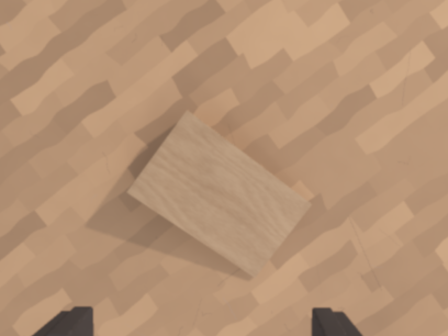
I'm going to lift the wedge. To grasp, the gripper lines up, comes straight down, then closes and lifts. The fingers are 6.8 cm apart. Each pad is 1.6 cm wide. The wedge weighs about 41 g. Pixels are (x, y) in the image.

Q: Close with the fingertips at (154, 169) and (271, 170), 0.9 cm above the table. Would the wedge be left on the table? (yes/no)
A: yes
